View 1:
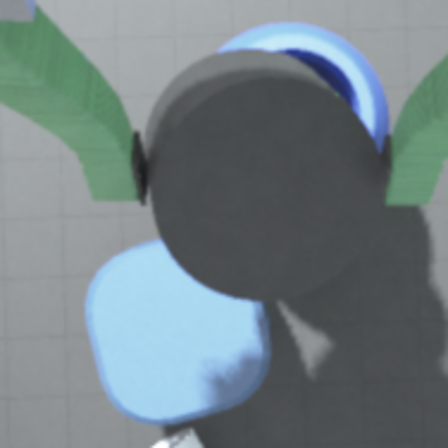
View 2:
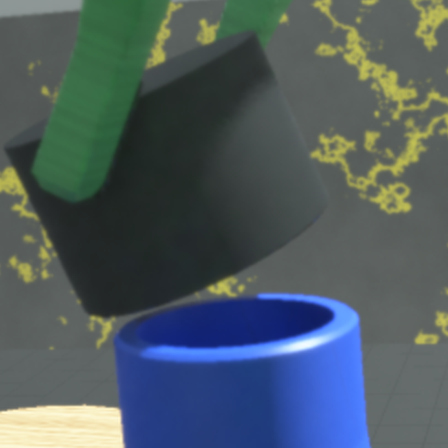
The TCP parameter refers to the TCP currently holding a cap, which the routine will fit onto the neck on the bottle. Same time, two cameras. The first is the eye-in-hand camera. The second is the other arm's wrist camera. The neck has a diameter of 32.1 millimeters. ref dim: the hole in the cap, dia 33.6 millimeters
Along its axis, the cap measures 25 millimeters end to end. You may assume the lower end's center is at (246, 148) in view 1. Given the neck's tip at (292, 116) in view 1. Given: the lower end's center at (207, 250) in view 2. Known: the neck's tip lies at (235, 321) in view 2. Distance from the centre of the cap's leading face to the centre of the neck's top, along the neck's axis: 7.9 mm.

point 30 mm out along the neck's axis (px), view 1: (297, 106)
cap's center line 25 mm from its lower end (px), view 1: (270, 192)
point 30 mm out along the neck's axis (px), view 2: (216, 94)
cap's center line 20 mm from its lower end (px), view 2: (146, 121)
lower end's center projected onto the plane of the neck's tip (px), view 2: (211, 306)
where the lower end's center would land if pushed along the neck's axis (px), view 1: (246, 149)
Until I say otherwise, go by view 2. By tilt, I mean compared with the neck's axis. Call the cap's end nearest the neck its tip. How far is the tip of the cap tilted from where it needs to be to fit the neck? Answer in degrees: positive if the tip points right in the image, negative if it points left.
+20°
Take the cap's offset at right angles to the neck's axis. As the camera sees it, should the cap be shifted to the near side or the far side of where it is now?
the near side
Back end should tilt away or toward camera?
away
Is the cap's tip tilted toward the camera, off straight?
No.
